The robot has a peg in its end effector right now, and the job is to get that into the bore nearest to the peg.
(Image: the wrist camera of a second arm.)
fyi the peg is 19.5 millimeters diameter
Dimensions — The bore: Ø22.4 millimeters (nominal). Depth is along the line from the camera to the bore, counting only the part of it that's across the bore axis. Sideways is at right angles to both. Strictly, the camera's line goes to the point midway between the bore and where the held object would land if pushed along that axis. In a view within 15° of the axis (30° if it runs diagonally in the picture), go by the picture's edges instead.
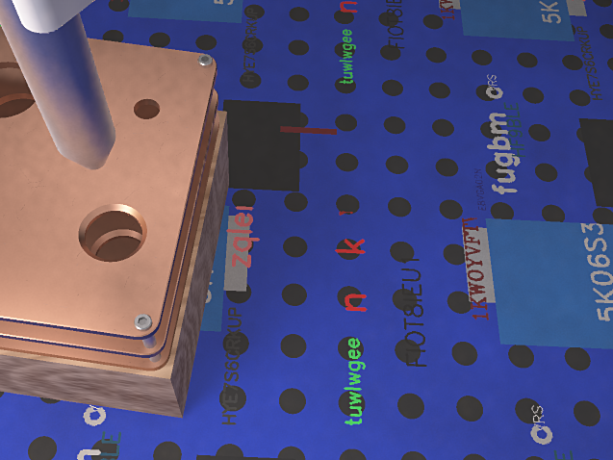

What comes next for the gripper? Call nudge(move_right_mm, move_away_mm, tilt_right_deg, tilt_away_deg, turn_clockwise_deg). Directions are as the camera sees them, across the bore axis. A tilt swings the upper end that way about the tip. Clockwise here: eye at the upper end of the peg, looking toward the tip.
nudge(-2.0, -5.1, 2, 1, 0)
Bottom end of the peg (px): (94, 159)
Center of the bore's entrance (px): (112, 232)
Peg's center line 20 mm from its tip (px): (78, 118)
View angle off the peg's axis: 39 degrees
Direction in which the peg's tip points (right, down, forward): [-0.02, 0.35, 0.94]
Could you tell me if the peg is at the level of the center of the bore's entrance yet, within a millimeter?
No
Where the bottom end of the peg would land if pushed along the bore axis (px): (114, 220)
